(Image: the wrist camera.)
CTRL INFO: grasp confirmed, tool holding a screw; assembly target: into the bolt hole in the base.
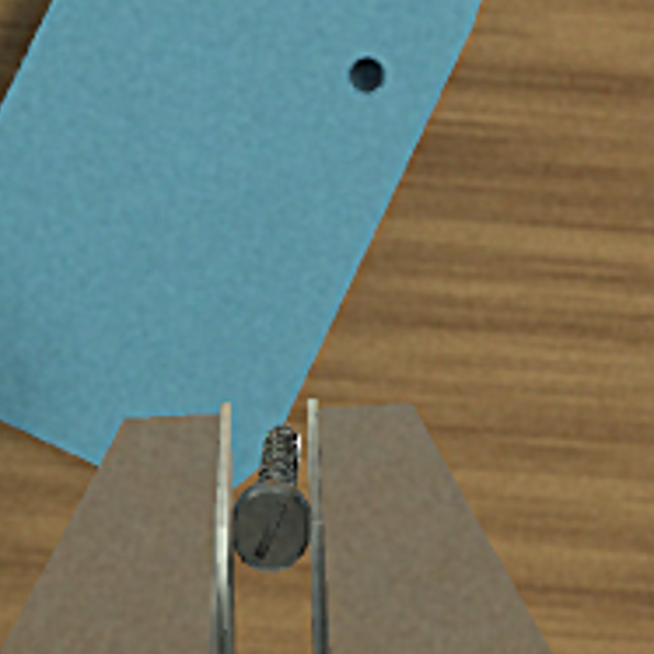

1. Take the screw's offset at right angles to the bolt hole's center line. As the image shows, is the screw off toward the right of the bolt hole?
No
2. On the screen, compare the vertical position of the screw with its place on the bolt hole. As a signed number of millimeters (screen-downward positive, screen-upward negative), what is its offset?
+10 mm
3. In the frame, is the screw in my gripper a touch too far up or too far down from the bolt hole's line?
down
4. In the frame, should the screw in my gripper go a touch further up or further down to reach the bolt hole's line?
up
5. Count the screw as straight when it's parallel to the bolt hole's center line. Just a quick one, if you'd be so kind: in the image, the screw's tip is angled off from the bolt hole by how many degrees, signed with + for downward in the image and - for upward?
+6.0°
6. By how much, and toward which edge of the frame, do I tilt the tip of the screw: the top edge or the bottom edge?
6.0° toward the top edge
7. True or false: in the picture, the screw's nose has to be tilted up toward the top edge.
True
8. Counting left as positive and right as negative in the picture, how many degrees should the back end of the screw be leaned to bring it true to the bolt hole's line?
-2.6°
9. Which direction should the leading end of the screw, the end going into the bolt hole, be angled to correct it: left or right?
left
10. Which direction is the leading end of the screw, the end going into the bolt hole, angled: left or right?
right
